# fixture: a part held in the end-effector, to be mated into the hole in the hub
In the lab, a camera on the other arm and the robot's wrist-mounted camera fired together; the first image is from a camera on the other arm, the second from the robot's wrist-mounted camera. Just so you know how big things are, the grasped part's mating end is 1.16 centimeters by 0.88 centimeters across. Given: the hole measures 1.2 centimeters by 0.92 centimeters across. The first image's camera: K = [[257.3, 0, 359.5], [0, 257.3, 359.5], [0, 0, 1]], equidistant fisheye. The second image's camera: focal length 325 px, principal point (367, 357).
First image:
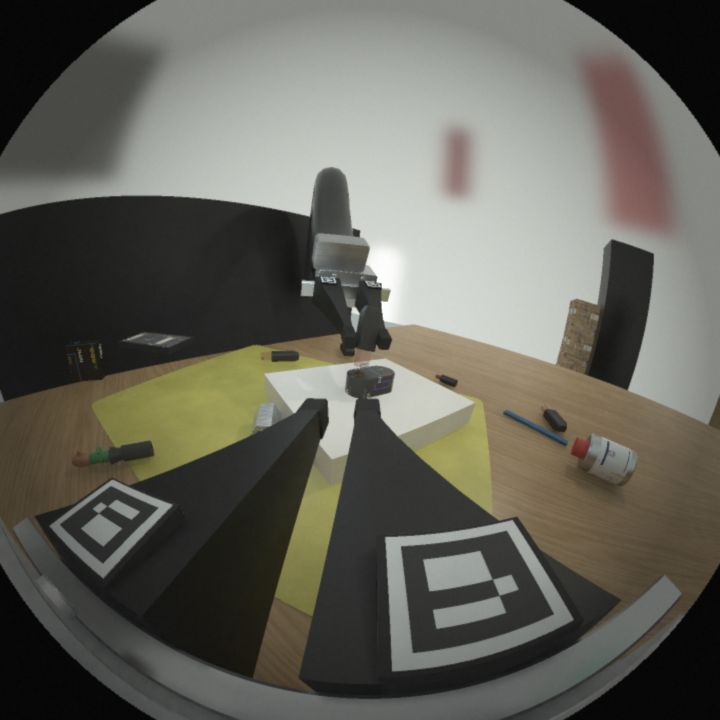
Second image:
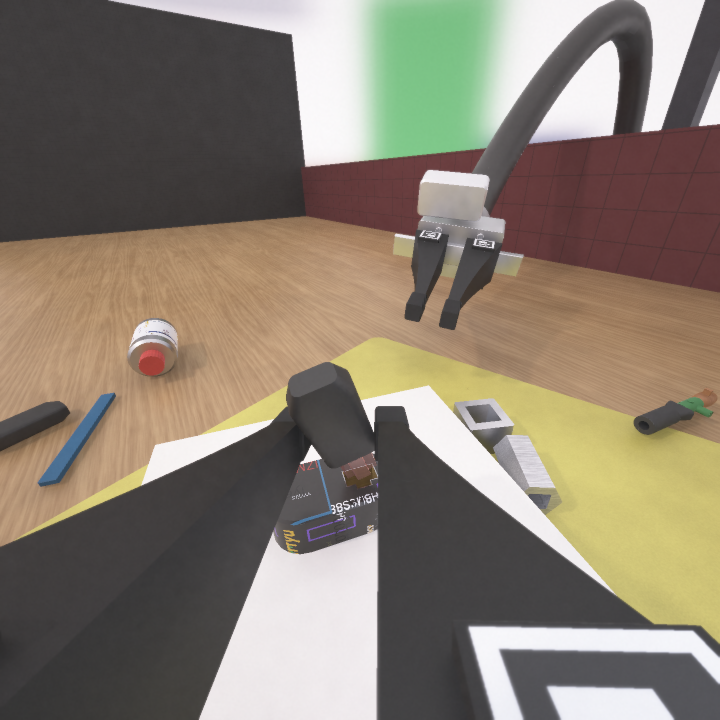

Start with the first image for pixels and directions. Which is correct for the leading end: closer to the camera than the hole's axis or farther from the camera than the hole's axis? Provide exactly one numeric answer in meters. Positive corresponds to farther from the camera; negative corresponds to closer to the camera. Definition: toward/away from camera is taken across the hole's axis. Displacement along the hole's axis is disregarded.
0.0000
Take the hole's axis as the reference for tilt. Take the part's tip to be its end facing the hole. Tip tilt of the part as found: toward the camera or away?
As found, the tip is tilted 21.7° toward the camera.
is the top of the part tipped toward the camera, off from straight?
no
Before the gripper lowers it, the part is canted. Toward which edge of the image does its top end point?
Right
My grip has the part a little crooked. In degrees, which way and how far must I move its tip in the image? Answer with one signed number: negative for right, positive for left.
-3.8°
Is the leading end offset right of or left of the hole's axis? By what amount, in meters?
Left, 0.0001 m
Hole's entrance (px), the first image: (360, 373)
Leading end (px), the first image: (361, 366)
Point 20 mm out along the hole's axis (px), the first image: (363, 351)
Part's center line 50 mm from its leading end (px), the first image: (371, 310)
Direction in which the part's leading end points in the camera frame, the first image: [-0.18, 0.98, -0.06]
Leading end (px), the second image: (359, 464)
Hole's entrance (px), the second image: (360, 474)
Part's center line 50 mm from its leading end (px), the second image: (316, 385)
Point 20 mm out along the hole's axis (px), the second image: (358, 435)
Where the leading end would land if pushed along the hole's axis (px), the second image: (360, 475)
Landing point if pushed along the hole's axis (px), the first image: (360, 373)
